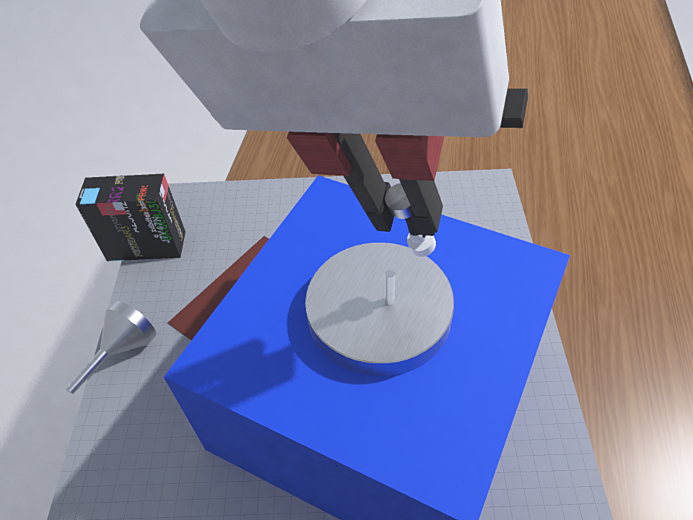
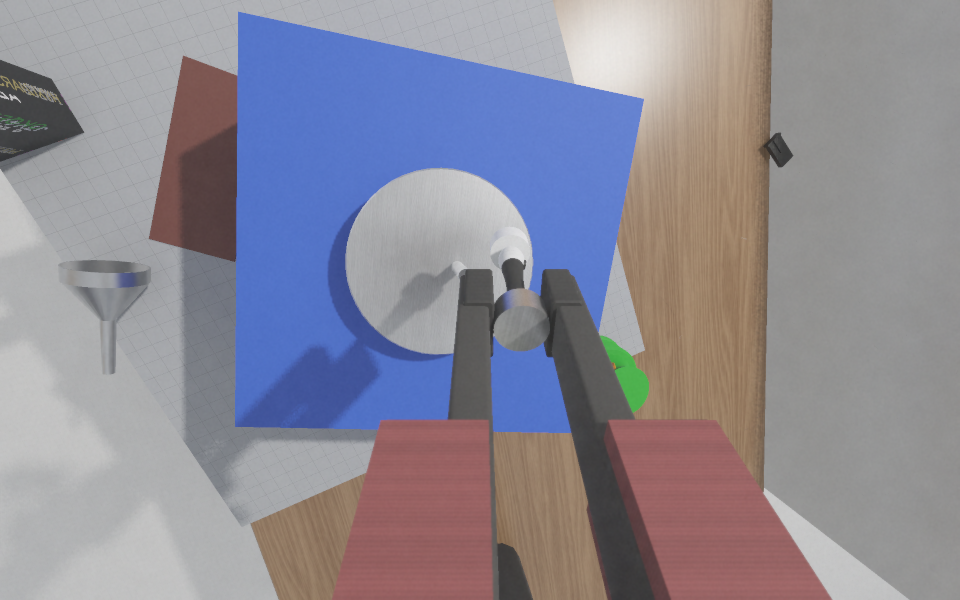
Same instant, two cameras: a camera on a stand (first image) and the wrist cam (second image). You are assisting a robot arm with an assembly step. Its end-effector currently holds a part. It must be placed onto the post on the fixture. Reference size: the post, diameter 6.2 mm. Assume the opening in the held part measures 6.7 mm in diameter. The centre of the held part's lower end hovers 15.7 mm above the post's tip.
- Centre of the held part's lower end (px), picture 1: [422, 245]
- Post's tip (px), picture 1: [390, 273]
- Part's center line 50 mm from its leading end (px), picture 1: [404, 205]
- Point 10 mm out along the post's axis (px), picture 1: [390, 263]
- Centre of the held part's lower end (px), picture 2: [508, 244]
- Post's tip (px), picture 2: [465, 275]
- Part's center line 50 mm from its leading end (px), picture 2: [518, 310]
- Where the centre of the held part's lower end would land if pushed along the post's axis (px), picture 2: [500, 241]
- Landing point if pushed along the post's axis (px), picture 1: [421, 261]

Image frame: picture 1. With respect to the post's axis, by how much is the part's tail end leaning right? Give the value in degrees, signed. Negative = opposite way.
-14

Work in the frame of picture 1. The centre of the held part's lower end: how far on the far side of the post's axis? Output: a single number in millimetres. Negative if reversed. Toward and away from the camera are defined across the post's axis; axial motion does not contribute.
11

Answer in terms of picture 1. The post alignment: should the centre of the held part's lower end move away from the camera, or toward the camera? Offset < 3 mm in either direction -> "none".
Toward

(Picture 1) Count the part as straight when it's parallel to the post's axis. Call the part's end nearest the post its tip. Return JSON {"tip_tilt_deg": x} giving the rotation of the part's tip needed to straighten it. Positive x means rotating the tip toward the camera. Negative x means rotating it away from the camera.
{"tip_tilt_deg": 16}

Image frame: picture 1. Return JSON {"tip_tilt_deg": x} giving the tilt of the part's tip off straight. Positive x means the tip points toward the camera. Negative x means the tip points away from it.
{"tip_tilt_deg": -16}

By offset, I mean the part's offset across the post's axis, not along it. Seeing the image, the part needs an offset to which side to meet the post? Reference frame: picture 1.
The left

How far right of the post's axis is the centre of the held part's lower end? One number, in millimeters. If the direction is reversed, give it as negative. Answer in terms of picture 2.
16

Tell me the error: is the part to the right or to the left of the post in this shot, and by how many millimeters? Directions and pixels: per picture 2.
To the right, 16 millimeters
